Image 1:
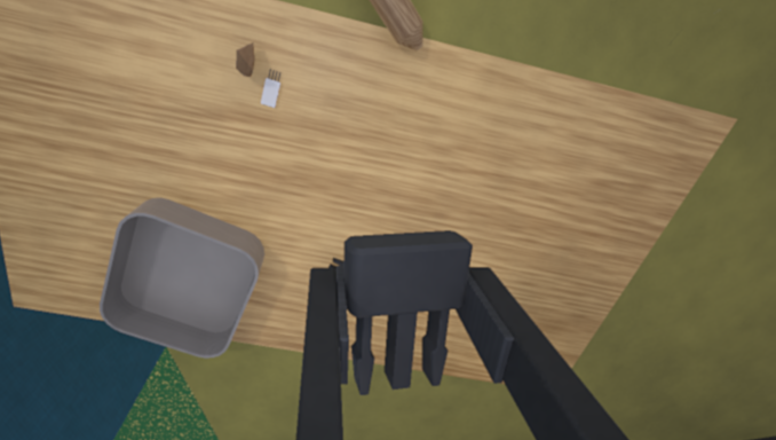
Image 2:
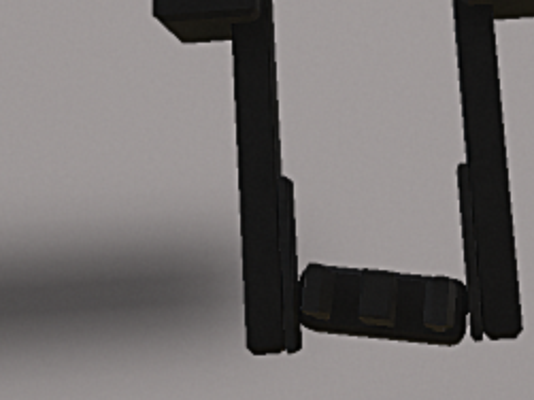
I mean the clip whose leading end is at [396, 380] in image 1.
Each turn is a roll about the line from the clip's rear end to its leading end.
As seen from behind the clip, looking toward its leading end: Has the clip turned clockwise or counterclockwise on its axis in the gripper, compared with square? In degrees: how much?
9° counterclockwise
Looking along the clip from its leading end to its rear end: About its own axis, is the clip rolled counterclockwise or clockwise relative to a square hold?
Clockwise
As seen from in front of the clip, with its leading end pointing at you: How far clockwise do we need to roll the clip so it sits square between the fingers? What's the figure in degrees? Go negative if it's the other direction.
-9
